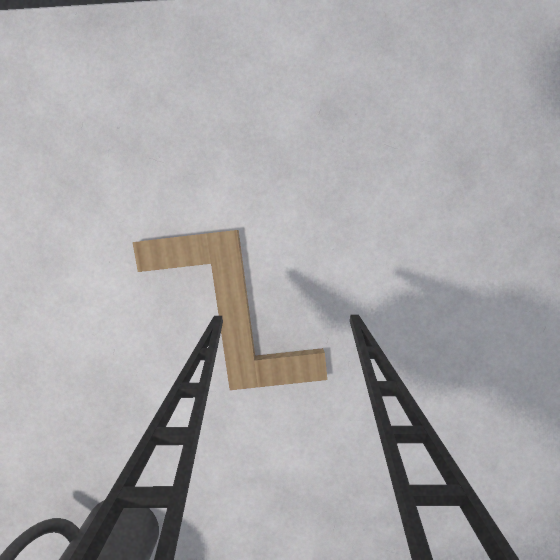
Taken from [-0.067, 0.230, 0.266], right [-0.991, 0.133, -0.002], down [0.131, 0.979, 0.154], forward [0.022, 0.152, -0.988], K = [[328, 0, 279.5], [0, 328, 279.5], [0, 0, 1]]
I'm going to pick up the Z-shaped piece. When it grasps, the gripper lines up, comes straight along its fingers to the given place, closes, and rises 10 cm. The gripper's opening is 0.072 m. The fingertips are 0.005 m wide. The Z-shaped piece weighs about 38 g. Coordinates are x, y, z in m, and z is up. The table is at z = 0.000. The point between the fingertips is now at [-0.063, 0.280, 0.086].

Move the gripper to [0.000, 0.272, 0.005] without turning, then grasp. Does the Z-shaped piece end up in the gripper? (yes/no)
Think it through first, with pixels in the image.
Open fingertips: [161, 292] and [250, 291]
Their height above the table: 0.005 m
Way in: clear.
The fingers overlap it by 0.007 m from their tips.
Width at the pads: 0.025 m
Once gripped, the pads press on it about 10° from head-on.
Weight: about 38 g
Center of mass: [234, 311]
The pads can hold that.
Answer: yes

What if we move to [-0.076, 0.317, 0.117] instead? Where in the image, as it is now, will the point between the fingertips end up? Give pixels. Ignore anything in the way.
[322, 405]

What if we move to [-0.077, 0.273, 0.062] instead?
[306, 294]

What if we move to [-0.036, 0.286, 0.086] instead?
[240, 335]

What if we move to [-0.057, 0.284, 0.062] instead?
[277, 315]
